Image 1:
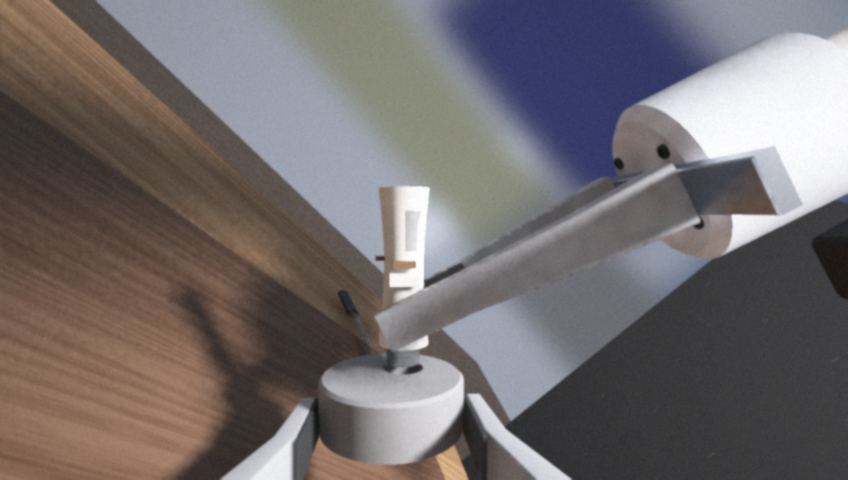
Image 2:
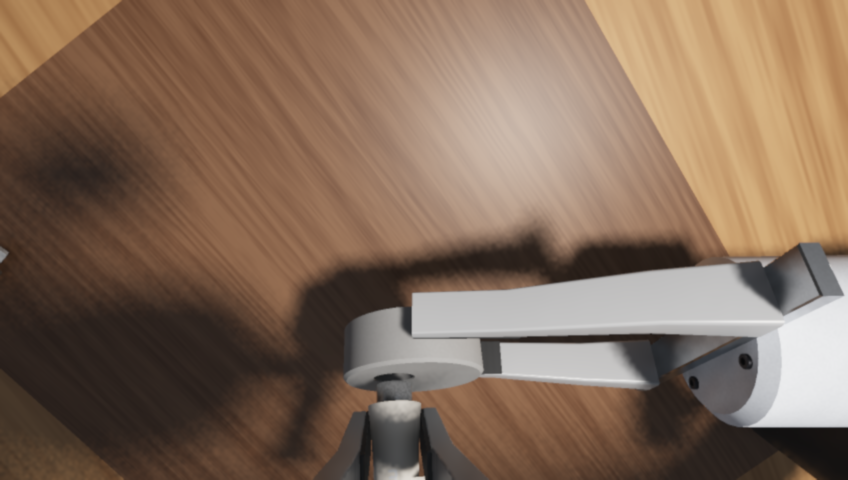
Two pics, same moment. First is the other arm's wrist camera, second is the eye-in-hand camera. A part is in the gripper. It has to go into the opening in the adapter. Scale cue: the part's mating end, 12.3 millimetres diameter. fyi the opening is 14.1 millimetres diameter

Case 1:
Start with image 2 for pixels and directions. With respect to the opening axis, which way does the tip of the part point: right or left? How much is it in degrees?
0°
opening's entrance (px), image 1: (403, 367)
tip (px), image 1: (403, 361)
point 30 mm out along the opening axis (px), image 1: (403, 286)
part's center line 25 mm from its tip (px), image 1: (403, 294)
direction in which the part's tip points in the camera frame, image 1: [-0.01, 1.00, 0.06]
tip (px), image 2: (394, 384)
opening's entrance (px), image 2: (393, 377)
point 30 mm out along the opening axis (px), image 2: (396, 473)
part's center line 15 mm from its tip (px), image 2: (395, 430)
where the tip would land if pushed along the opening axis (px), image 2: (393, 377)
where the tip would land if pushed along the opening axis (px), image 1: (403, 367)

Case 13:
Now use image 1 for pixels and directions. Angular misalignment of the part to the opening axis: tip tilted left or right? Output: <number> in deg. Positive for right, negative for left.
0
